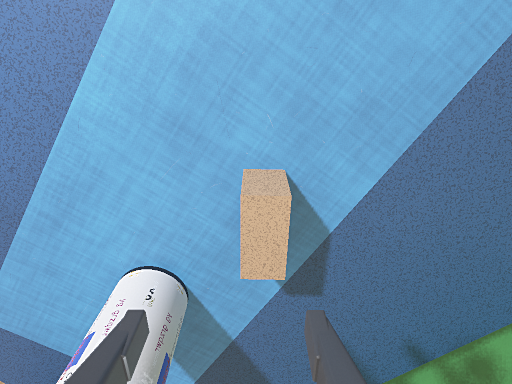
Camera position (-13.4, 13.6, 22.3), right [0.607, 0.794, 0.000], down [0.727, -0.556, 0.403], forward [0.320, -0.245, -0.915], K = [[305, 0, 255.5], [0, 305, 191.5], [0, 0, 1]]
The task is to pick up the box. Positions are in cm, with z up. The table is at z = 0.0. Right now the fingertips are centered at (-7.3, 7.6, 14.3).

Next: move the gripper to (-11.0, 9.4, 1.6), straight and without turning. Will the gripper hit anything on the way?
No

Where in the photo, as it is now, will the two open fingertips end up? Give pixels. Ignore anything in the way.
(188, 128) and (269, 129)

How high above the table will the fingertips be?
1.6 cm
